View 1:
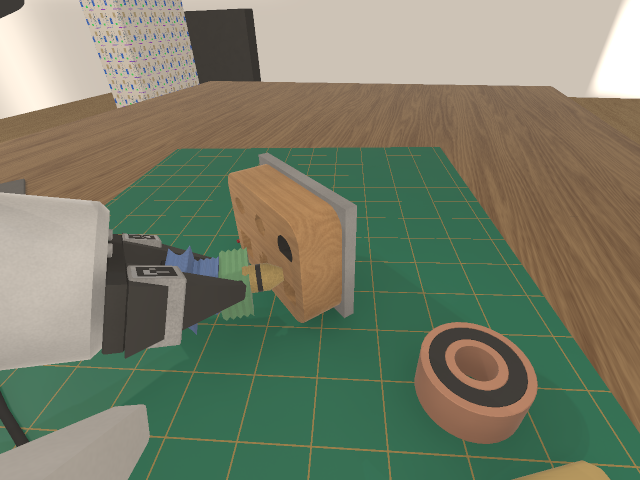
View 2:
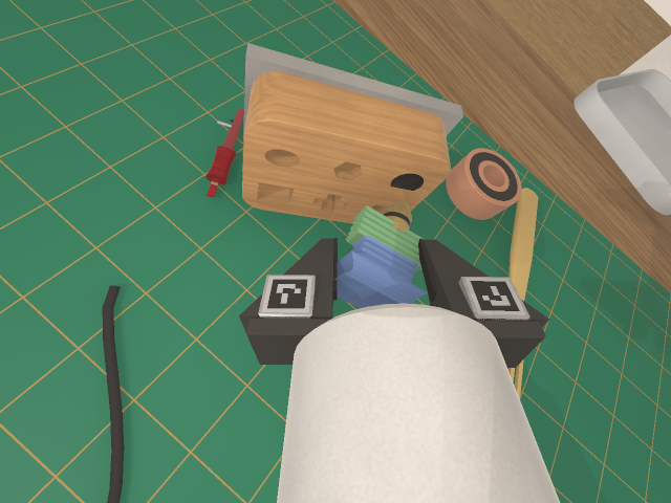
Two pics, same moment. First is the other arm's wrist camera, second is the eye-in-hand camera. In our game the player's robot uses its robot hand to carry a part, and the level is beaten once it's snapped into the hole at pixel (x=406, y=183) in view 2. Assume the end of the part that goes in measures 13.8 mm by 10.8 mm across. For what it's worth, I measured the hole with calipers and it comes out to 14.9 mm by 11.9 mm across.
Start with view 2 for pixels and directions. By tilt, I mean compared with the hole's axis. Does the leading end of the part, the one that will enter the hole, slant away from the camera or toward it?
away
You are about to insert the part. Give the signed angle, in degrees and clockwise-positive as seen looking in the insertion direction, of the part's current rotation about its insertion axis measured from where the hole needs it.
+4.5°
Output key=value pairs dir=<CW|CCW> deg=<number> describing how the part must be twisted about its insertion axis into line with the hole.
dir=CCW deg=4.5
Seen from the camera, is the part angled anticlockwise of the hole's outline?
No
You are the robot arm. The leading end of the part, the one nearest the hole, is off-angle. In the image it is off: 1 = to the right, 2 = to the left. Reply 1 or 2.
1
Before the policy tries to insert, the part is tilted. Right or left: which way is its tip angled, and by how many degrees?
Right, 17.4 degrees
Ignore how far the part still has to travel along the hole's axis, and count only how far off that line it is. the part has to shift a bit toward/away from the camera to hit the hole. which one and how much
toward, 12 mm
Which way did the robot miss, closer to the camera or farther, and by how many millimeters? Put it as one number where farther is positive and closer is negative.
+12 mm
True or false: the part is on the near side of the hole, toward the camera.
False
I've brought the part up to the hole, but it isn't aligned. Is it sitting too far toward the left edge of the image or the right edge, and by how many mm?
The left edge, 3 mm
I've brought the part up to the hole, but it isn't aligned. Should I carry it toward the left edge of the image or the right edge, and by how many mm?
The right edge, 3 mm
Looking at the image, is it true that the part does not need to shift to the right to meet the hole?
No
